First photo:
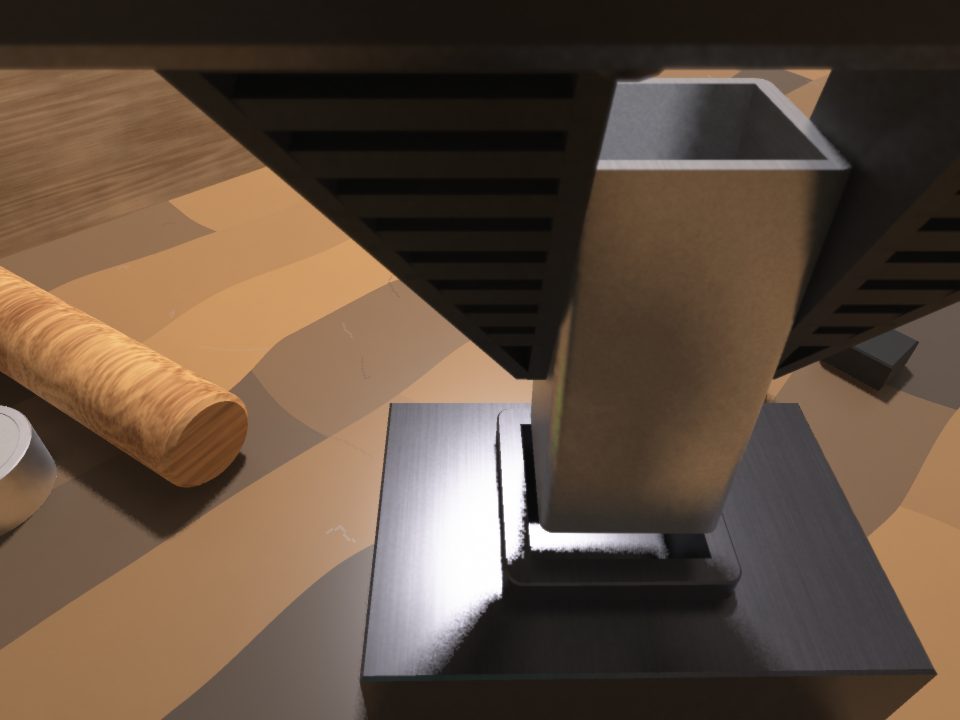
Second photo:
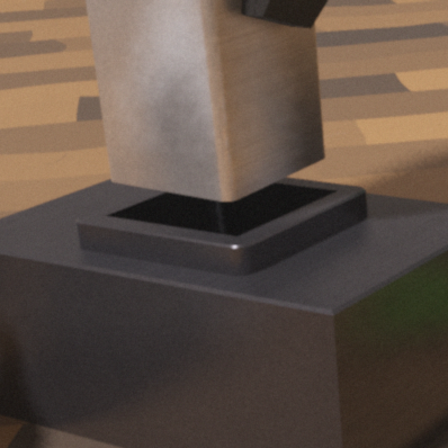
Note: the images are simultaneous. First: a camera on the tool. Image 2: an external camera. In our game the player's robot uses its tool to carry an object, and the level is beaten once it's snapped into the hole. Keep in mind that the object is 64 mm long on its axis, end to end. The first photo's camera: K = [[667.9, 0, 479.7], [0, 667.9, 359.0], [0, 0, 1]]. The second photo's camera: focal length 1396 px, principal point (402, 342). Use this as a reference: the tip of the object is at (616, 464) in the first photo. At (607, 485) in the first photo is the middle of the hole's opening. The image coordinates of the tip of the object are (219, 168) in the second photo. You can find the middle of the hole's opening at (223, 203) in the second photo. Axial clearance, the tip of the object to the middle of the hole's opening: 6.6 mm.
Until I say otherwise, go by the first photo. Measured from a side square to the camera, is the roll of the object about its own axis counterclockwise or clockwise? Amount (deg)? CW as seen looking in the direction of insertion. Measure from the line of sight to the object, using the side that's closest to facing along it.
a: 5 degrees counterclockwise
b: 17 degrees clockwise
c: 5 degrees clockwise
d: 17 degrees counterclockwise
d
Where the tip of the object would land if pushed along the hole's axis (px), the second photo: (222, 202)
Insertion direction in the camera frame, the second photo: [0.05, 0.93, 0.37]
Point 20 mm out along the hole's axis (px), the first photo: (625, 413)
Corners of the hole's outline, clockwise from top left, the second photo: (105, 215), (211, 174), (338, 190), (237, 236)
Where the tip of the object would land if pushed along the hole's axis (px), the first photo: (610, 486)
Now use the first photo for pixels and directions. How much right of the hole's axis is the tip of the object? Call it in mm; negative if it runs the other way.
0.6
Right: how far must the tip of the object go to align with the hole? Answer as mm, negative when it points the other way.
-0.6
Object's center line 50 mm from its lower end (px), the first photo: (664, 220)
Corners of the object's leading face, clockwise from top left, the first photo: (529, 407), (678, 407), (719, 533), (540, 533)
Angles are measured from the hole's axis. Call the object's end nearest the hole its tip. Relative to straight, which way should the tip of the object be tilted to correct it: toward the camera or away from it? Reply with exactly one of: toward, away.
away
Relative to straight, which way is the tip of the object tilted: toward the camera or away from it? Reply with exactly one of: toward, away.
toward
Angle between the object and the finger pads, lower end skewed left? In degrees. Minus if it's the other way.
0
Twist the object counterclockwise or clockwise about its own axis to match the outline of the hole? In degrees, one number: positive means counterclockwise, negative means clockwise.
1
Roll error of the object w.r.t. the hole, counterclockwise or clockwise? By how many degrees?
Clockwise, 1 degree
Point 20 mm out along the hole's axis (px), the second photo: (213, 99)
